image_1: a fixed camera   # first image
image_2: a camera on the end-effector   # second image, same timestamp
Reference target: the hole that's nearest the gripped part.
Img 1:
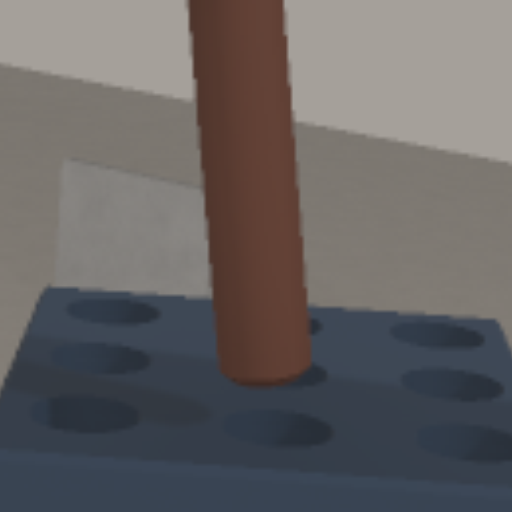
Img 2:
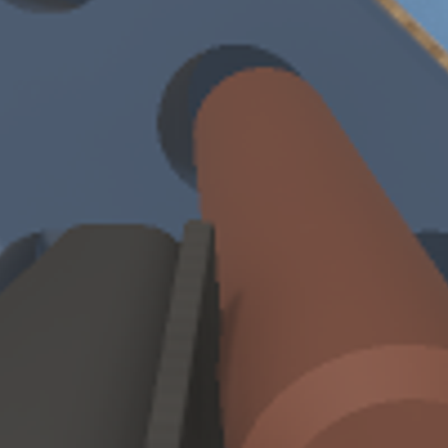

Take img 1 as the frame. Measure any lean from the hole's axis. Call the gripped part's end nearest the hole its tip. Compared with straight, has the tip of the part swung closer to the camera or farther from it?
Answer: farther
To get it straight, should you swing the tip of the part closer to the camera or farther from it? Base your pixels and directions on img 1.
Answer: closer
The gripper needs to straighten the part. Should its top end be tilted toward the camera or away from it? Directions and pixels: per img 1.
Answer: away
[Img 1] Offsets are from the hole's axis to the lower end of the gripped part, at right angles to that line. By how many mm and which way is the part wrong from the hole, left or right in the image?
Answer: 3 mm left
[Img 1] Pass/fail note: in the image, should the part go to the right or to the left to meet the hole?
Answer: To the right
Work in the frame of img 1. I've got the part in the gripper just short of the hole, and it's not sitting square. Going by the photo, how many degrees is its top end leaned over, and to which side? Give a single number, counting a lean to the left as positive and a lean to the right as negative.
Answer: 9°
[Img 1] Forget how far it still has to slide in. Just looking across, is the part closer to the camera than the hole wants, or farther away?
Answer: closer
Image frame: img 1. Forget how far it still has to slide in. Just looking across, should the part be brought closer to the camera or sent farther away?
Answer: farther away
